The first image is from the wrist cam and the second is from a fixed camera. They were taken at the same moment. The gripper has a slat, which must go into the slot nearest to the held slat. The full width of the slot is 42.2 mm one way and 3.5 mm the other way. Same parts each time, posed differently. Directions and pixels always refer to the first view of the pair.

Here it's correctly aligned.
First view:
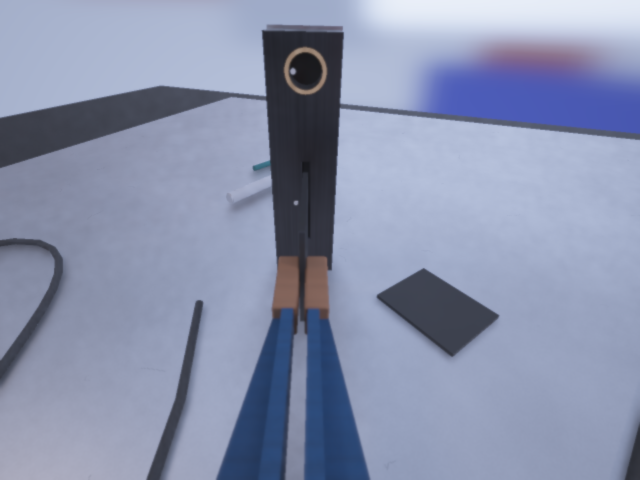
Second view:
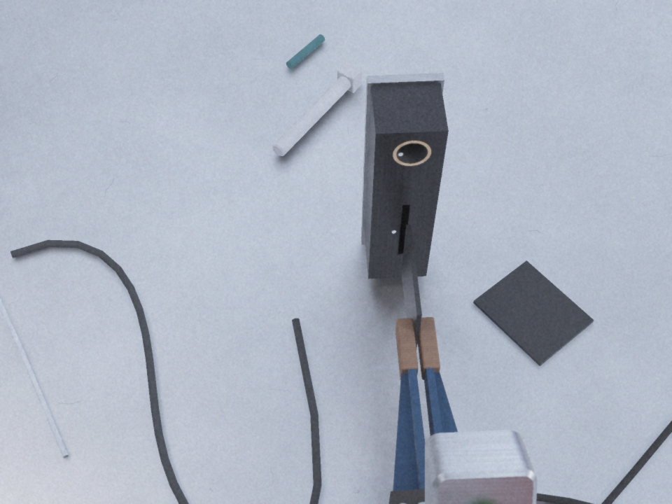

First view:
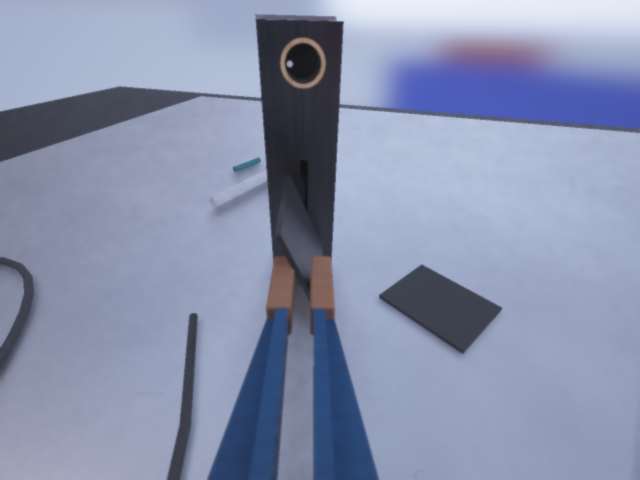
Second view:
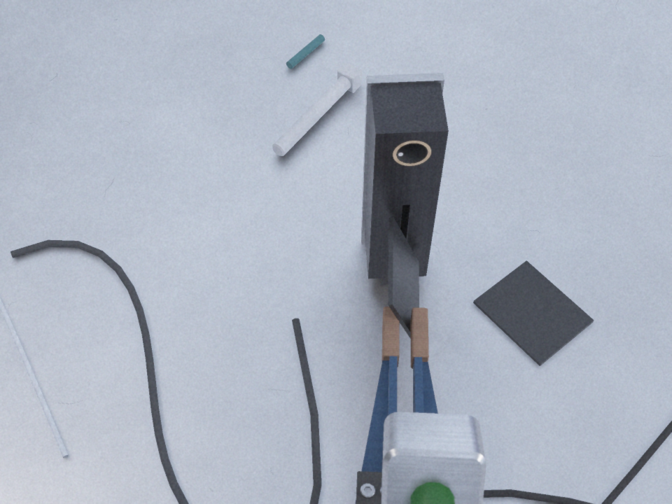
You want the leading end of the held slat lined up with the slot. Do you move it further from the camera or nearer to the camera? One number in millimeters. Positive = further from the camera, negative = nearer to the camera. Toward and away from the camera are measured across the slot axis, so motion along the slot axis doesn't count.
-3.5
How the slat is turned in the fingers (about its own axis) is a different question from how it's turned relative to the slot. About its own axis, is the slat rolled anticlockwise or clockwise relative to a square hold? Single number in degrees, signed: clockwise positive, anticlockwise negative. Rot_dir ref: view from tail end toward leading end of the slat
-22
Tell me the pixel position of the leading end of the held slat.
(304, 213)

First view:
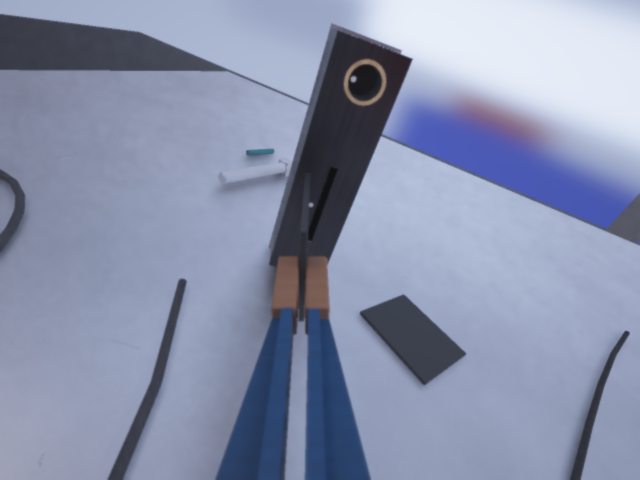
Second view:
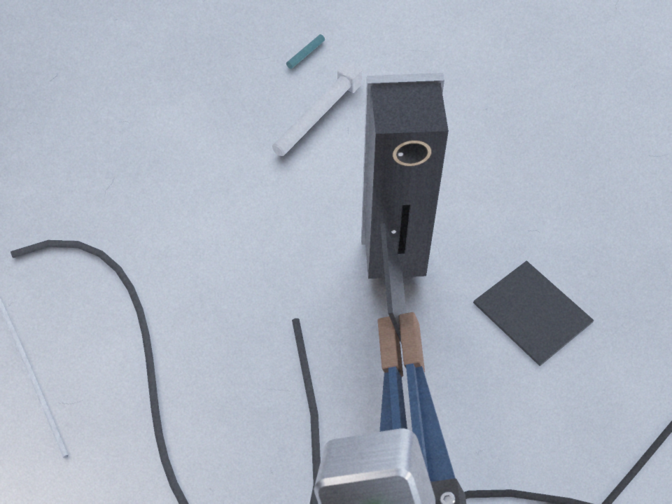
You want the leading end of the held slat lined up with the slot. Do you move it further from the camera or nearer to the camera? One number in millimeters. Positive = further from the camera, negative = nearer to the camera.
0.9
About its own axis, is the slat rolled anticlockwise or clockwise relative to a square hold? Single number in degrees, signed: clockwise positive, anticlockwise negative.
2
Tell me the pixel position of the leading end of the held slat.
(306, 213)

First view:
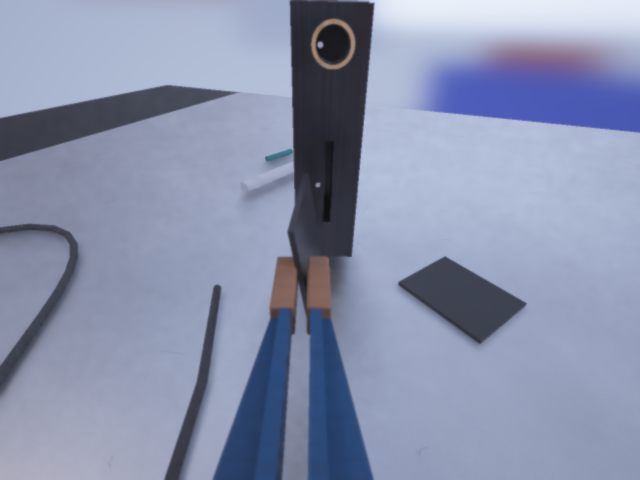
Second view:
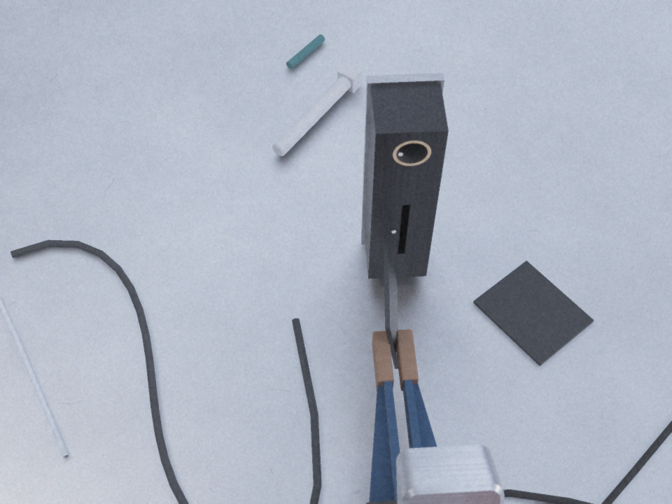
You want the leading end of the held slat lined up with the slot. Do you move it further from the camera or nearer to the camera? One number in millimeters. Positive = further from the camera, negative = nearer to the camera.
-9.4
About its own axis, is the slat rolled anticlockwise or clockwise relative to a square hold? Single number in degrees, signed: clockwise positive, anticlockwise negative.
-9
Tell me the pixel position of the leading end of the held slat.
(312, 213)

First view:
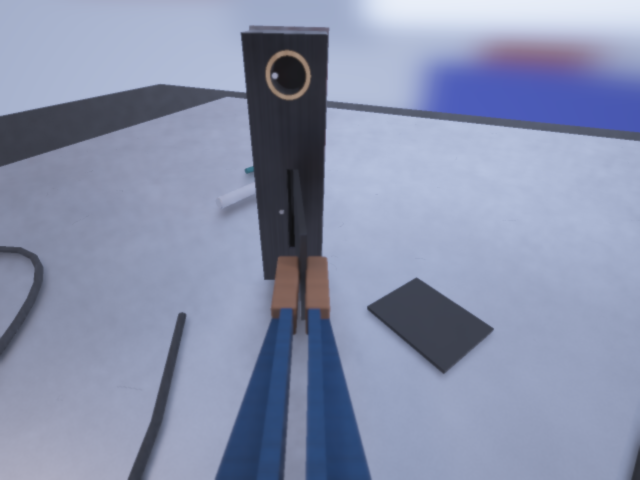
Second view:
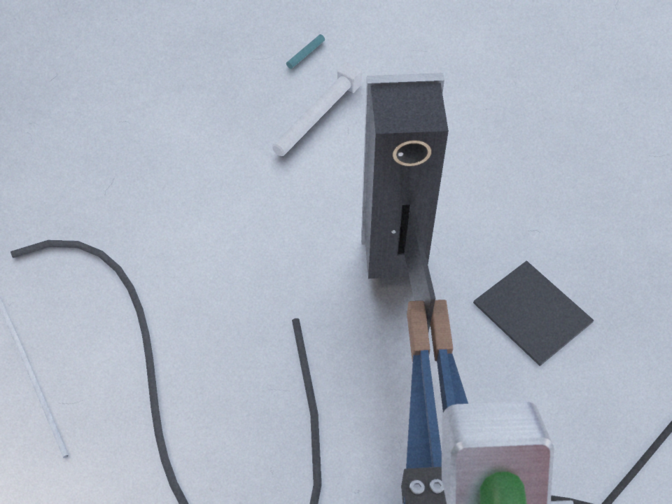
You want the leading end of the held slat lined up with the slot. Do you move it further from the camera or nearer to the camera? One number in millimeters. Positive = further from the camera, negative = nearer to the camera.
2.6
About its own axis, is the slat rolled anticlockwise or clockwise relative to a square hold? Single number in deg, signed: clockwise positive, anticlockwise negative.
0
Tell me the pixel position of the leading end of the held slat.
(296, 209)

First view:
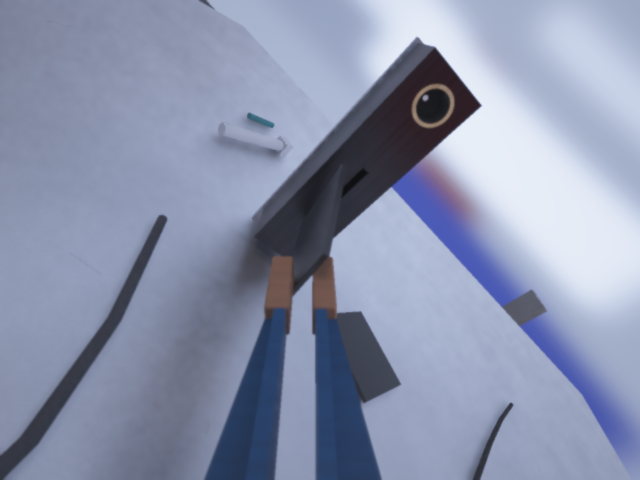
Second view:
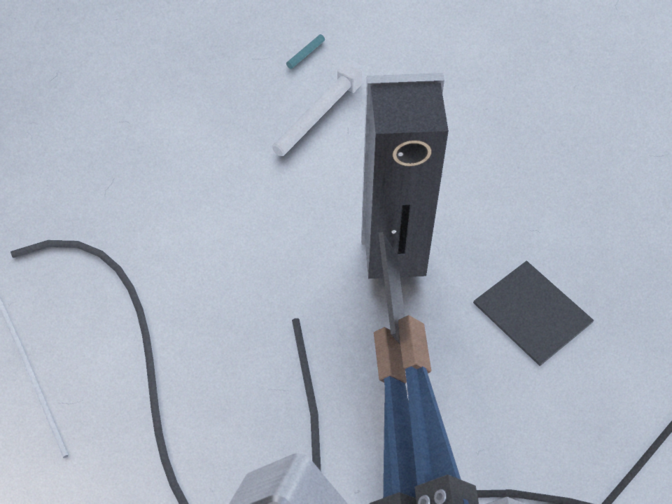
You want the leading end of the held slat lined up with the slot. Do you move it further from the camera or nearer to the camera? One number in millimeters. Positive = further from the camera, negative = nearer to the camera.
6.9
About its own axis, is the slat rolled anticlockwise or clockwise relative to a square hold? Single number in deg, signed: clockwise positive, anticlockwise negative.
25
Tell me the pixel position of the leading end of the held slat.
(322, 196)
